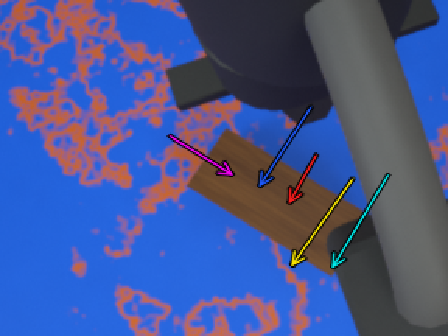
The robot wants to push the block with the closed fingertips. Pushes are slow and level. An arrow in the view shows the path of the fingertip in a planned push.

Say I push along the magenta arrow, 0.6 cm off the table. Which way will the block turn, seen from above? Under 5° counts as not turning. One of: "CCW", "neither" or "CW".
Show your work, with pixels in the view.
The push goes from (169, 136) to (231, 174).
In the view, it goes mostly right.
The center of mass is at (279, 203).
The push's line passes through the center of mass.
Pushing right, through the center of mass, slides it with almost no turn.
Answer: neither
